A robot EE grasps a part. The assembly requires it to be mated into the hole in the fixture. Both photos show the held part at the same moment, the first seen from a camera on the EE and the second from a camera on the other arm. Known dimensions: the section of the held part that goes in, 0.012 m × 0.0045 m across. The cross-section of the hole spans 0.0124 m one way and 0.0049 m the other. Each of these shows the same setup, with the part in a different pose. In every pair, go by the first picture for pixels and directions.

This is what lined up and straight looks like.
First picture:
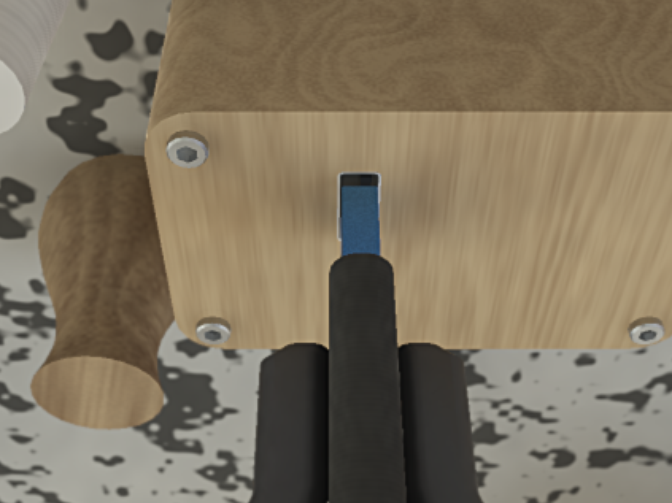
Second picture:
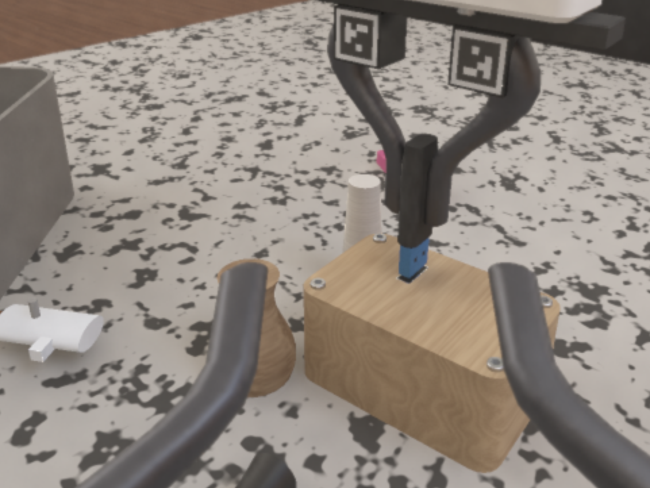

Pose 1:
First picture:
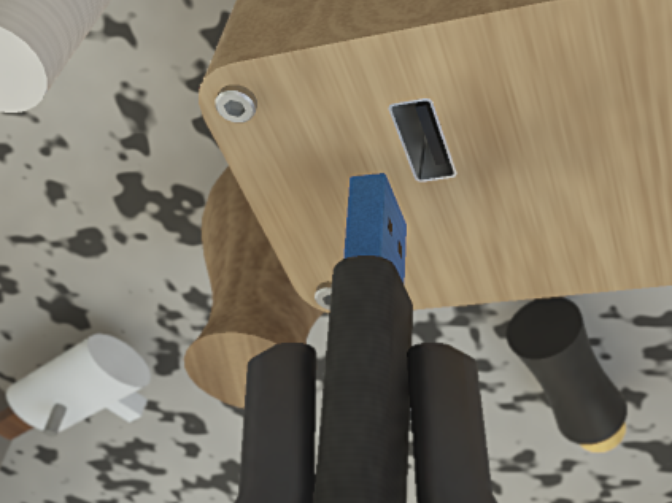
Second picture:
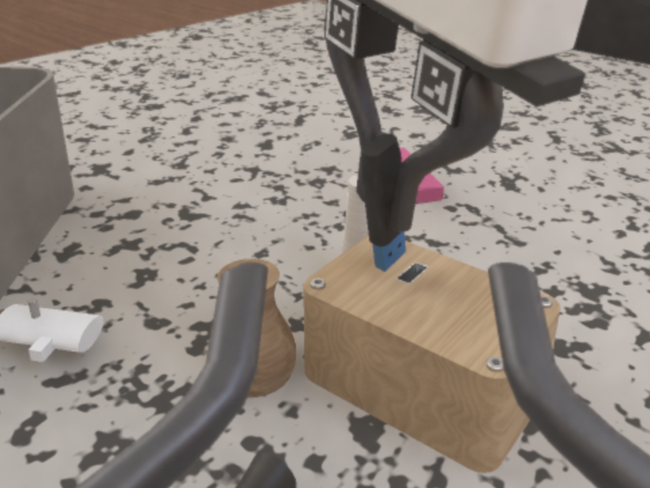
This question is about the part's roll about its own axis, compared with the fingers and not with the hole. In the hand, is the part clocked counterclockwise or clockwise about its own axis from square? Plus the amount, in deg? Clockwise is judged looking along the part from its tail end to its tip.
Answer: counterclockwise, 16 degrees

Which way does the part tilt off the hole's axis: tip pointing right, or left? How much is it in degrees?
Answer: left, 6 degrees

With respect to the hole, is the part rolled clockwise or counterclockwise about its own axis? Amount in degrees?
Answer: clockwise, 5 degrees
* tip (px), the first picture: (379, 200)
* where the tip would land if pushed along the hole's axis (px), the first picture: (384, 173)
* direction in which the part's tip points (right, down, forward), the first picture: [0.07, -0.83, 0.55]

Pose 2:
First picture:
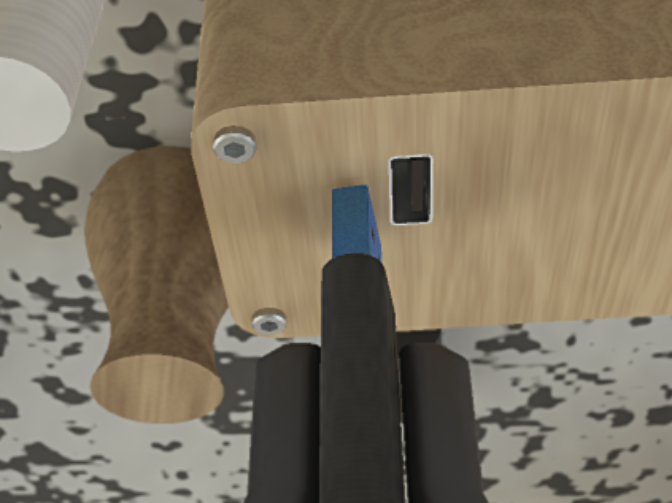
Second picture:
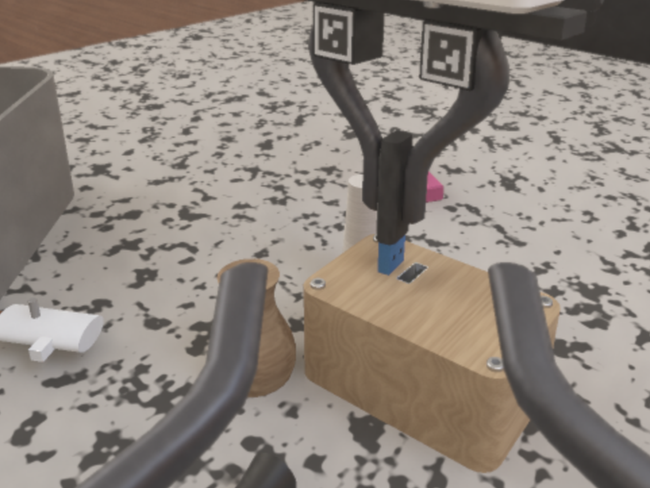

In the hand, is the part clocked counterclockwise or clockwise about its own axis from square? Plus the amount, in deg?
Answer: counterclockwise, 11 degrees

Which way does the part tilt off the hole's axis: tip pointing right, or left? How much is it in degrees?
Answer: right, 1 degree

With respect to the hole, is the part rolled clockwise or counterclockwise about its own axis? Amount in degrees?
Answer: counterclockwise, 7 degrees
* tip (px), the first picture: (357, 217)
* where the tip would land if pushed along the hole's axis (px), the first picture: (356, 210)
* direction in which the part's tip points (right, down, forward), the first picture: [0.00, -0.72, 0.69]
